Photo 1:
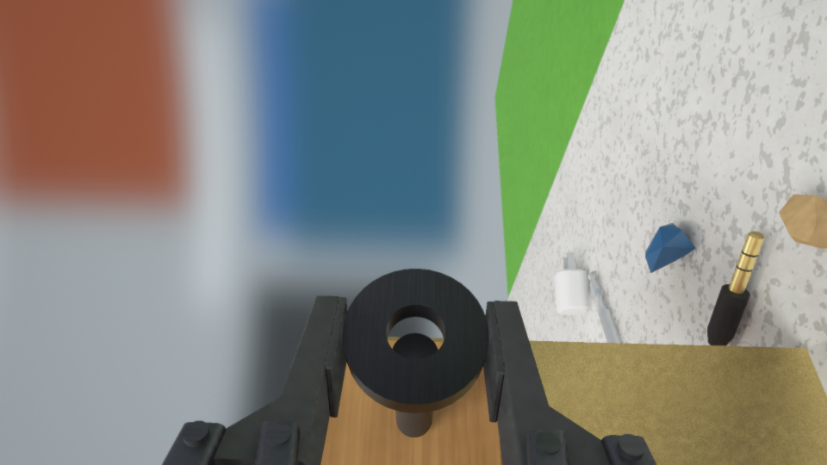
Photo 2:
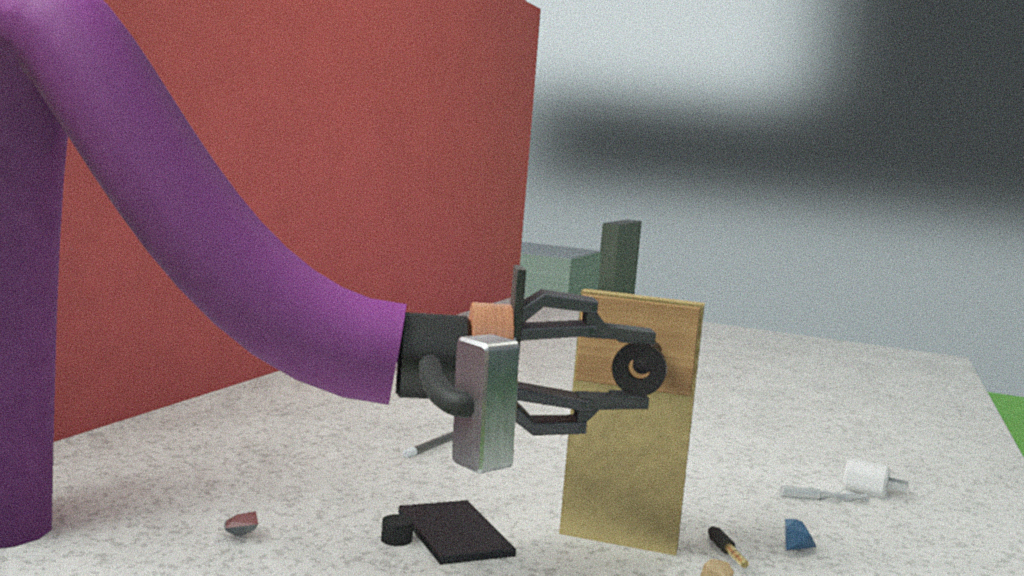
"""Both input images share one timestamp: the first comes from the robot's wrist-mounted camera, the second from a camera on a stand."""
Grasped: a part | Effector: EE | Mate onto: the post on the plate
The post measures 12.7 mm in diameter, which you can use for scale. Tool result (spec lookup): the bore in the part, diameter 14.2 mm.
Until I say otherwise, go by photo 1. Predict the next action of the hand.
It's lined up and straight, so guide it straight on.
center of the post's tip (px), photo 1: [415, 355]
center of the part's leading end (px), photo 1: [415, 342]
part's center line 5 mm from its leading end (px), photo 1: [415, 334]
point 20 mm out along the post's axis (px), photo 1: [415, 321]
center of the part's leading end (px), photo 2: [640, 367]
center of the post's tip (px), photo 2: [641, 364]
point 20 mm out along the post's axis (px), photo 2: [637, 370]
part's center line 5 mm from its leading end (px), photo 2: [639, 368]
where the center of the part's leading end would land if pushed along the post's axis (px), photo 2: [641, 365]
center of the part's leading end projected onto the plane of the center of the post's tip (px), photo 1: [415, 355]
